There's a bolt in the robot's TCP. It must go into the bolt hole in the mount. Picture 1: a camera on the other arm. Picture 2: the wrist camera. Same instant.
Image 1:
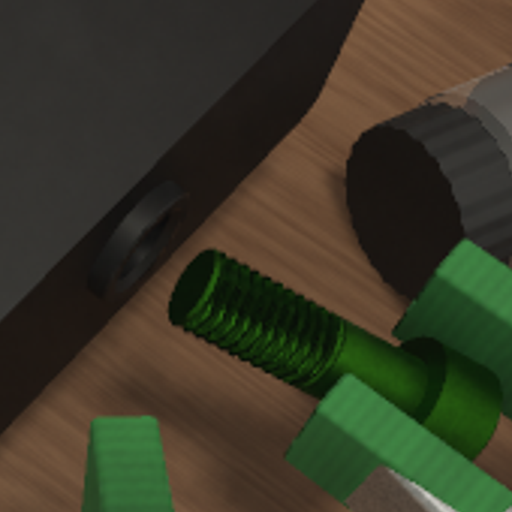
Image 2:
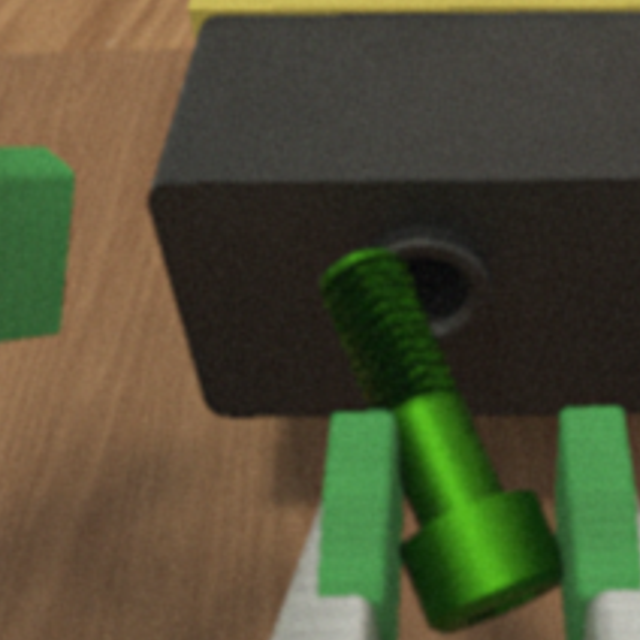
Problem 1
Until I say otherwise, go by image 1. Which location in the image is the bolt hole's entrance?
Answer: (148, 251)
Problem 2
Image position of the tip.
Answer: (191, 285)
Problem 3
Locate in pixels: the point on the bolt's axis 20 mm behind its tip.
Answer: (308, 347)
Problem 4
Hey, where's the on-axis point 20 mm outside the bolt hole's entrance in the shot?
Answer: (253, 331)
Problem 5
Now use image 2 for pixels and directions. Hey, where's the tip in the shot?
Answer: (360, 272)
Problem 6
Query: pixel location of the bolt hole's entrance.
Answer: (423, 297)
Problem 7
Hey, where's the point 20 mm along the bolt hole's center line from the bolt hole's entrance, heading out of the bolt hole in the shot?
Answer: (420, 395)
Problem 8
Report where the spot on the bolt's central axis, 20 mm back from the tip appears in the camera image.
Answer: (417, 406)
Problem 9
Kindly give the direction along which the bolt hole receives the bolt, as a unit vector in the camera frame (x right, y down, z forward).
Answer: [-0.01, -0.77, 0.64]
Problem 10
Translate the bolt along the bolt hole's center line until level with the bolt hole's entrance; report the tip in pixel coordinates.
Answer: (364, 221)
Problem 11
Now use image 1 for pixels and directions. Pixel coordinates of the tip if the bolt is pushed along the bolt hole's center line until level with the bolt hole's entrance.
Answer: (129, 237)
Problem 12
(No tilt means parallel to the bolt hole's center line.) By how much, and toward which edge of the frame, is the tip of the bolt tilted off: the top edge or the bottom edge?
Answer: 9° toward the bottom edge
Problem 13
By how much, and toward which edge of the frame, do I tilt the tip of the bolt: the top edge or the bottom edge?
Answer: 9° toward the top edge
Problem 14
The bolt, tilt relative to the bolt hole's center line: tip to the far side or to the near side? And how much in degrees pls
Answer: Near side, 31°
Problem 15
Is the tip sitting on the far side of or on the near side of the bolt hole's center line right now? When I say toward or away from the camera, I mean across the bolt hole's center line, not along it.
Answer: Near side
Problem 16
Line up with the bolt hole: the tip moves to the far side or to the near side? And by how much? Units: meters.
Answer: Far side, 0.0158 m
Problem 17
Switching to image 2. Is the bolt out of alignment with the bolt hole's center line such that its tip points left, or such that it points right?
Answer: Left
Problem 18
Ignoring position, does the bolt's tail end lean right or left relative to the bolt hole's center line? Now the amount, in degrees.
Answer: Right, 24°
